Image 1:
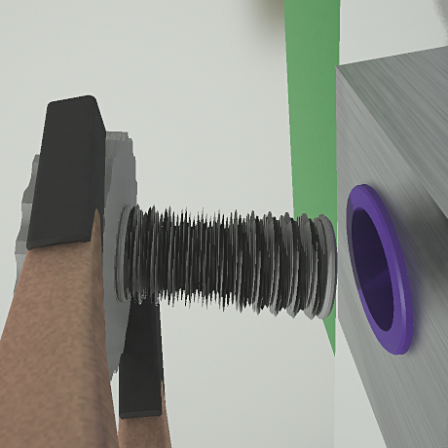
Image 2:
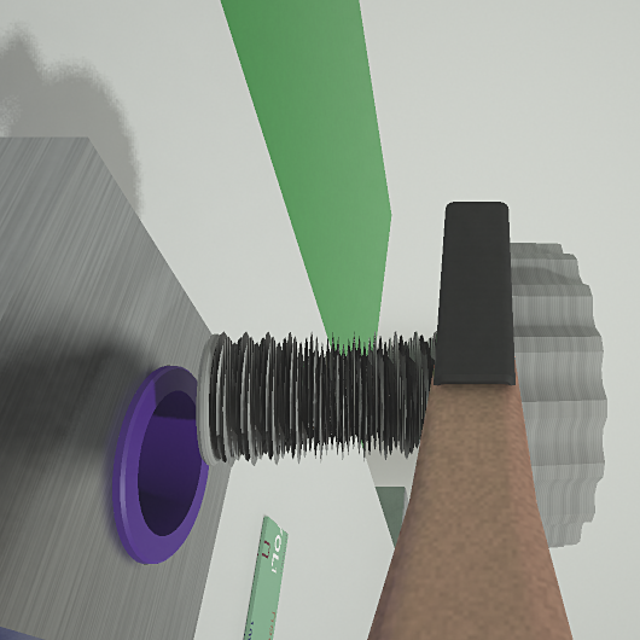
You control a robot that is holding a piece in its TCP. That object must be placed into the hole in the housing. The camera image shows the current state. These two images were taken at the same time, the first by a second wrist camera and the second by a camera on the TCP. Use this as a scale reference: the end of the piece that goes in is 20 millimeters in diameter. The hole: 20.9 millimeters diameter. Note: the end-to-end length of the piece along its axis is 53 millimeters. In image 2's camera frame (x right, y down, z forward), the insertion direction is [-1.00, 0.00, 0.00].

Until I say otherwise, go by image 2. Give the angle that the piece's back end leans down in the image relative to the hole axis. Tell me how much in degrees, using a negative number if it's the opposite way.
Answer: -2
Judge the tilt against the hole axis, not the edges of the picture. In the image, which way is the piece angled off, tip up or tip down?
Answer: Tip down
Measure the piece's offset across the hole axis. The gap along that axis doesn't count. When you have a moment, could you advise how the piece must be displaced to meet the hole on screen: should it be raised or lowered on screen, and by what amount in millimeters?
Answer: Lowered, 9 mm
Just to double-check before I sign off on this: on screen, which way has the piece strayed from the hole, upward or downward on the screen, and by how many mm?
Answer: Upward, 9 mm
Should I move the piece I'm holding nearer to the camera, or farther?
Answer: I should move it farther.
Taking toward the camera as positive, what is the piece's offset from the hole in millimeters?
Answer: 2 mm
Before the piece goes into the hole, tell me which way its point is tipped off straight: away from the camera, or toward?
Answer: Toward
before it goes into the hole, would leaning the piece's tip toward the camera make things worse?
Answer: yes
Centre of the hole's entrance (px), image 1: (370, 267)
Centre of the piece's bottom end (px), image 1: (325, 266)
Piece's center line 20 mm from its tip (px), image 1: (218, 259)
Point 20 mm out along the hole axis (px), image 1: (251, 282)
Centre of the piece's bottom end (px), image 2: (209, 399)
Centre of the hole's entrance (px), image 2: (173, 461)
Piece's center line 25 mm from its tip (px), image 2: (380, 395)
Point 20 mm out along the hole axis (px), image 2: (308, 461)
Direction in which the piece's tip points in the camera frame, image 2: [-0.98, -0.01, -0.20]
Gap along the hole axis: 0.006 m
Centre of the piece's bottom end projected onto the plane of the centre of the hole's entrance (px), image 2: (171, 399)
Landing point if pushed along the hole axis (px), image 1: (356, 263)
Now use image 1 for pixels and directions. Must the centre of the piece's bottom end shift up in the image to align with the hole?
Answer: No
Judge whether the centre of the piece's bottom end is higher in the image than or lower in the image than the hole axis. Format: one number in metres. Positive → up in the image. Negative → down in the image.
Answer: +0.001
